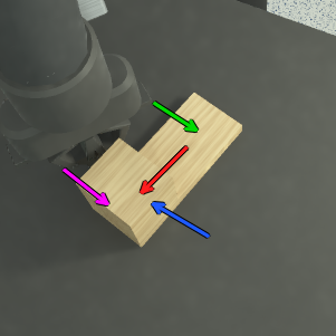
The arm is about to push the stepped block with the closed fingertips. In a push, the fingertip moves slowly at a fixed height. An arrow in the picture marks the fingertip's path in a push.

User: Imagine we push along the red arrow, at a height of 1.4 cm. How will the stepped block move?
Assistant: It slides along with almost no turn.
